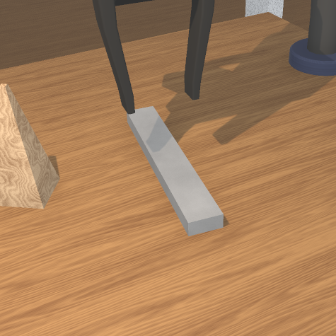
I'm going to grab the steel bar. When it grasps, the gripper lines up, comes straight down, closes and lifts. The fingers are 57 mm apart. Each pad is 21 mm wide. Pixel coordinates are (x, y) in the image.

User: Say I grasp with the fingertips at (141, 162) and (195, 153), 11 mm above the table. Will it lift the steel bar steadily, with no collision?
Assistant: Yes
